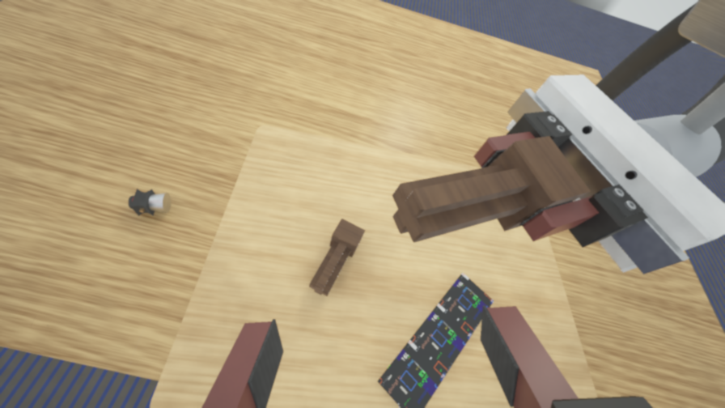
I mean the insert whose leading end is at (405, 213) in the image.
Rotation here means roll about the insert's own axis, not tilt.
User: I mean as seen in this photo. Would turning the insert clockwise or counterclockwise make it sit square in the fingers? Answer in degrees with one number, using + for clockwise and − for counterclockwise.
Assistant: -4
